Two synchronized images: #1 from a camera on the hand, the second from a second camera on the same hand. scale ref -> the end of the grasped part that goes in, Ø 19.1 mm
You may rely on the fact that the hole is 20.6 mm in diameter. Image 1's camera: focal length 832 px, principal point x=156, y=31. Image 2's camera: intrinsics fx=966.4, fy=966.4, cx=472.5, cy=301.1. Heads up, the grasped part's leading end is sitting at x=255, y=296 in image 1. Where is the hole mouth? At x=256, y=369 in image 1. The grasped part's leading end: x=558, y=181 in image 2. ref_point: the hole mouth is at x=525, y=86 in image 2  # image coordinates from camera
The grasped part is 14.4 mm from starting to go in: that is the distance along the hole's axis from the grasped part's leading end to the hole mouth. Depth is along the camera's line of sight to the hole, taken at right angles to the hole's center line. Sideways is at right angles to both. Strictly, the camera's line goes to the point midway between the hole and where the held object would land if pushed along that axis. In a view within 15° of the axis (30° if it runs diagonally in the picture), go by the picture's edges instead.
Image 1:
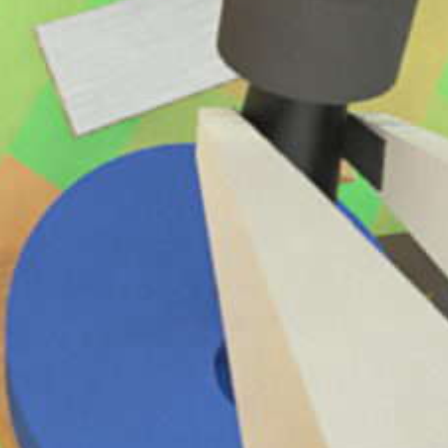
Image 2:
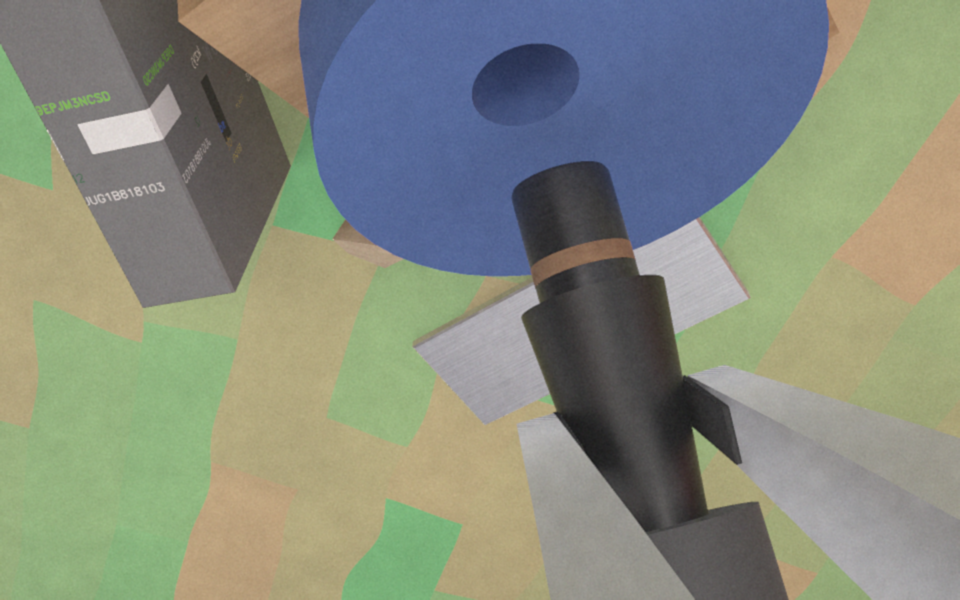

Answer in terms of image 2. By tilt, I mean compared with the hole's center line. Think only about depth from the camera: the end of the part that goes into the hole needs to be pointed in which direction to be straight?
Away from the camera
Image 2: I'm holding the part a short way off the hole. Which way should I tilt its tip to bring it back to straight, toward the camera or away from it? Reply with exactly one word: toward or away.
away
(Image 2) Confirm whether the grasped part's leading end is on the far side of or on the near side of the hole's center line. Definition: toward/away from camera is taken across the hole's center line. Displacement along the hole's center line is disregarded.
far side
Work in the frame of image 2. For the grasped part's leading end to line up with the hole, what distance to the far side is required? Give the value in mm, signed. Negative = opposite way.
-11.9
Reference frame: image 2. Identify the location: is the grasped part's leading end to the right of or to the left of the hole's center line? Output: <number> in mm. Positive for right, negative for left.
+0.4
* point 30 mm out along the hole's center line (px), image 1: x=288, y=318
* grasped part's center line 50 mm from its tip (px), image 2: x=632, y=440
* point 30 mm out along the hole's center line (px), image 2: x=565, y=210
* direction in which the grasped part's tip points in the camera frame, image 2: [-0.24, -0.95, 0.21]
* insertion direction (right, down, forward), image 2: [-0.20, -0.82, 0.54]
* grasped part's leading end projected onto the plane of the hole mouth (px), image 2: x=541, y=126
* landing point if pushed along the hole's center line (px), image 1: x=242, y=321
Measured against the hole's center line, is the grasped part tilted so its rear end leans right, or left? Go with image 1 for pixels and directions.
left
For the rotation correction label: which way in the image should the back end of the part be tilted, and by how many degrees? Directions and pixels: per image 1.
Right, 12°
